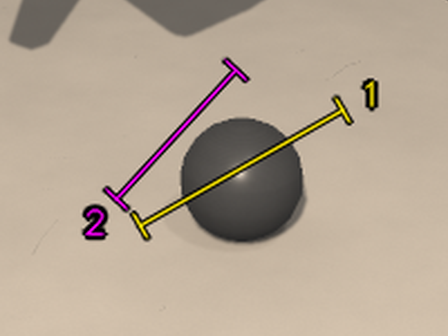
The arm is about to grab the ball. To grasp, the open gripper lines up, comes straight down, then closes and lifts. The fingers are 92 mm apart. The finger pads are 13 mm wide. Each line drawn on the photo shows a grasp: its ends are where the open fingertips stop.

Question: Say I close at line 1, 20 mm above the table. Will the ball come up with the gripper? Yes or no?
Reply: Yes
